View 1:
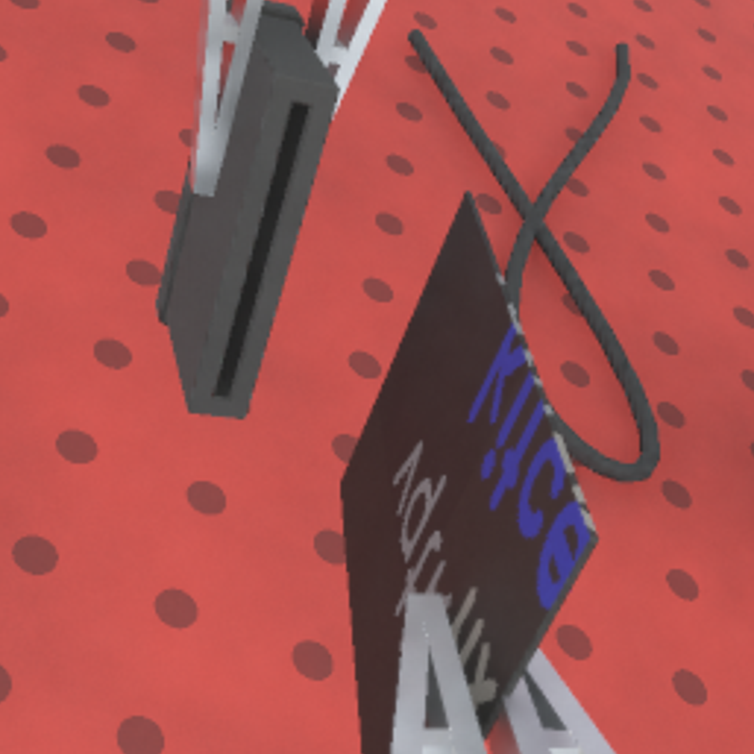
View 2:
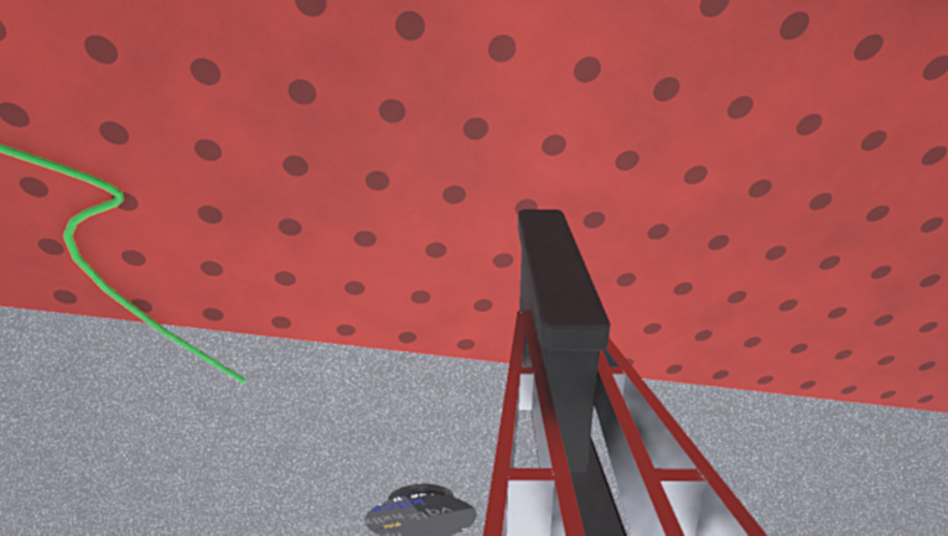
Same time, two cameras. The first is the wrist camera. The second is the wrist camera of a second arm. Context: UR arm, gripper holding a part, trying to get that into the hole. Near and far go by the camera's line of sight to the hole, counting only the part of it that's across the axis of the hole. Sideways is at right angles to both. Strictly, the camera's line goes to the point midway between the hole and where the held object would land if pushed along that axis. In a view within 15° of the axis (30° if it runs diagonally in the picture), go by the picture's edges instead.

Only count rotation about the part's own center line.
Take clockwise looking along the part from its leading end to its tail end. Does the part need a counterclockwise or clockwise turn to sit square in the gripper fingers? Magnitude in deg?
17.9° clockwise
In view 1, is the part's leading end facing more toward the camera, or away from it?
Away
